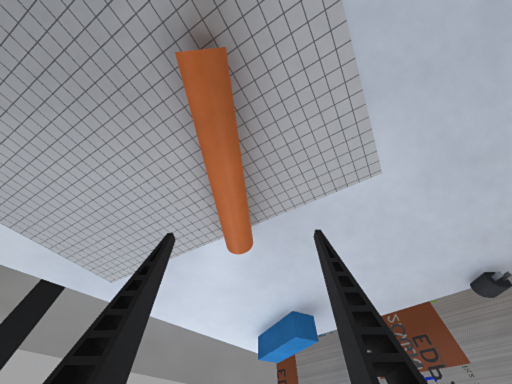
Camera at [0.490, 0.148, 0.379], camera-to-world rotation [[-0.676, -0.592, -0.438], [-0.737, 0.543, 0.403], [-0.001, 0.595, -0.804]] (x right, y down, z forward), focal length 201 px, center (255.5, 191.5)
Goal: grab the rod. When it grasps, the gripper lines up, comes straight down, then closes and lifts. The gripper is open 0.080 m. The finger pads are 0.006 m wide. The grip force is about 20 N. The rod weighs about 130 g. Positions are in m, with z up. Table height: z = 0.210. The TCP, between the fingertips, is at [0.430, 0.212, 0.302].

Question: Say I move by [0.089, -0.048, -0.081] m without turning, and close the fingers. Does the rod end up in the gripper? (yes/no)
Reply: no
